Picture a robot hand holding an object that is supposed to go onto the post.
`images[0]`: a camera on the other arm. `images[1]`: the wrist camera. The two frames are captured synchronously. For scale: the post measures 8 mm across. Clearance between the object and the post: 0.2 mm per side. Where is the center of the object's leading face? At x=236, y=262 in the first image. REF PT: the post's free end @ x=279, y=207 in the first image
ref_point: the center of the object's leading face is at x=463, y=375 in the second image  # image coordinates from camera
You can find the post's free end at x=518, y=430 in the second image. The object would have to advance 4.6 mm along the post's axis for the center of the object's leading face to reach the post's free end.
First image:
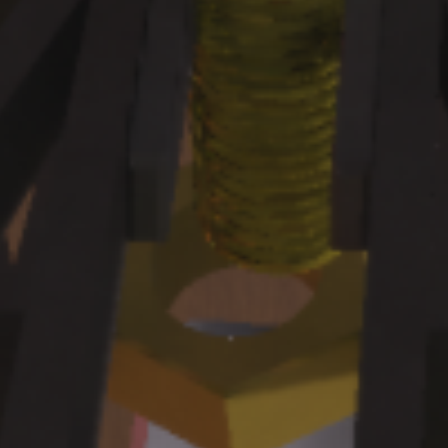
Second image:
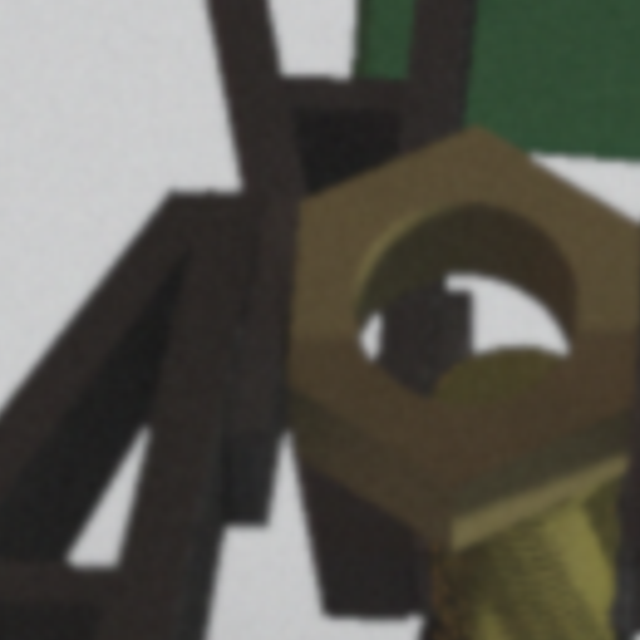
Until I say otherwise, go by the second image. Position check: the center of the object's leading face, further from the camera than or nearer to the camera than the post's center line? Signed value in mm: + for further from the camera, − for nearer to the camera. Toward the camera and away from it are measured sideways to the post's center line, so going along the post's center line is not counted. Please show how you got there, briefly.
Leading end at x=463, y=375, post at x=518, y=430
Gap along the axis ≈ 4.6 mm
Pushed straight on, it lands at x=466, y=421
Its miss has a component of 11.0 px further from the camera
Scale that way ≈ 23.37 px/mm
Offset = 11.0 / 23.37 = 0.5 mm
=> 0.5

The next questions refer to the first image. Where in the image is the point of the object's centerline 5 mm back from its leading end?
x=243, y=317

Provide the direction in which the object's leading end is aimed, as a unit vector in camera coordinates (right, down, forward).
[-0.01, -0.57, -0.82]

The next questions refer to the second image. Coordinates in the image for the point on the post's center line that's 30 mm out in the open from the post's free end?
x=505, y=83

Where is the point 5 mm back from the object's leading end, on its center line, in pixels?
x=465, y=322

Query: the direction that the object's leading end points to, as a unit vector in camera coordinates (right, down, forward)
[-0.06, 0.41, 0.91]

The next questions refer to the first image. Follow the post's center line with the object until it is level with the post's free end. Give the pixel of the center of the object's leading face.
x=234, y=210
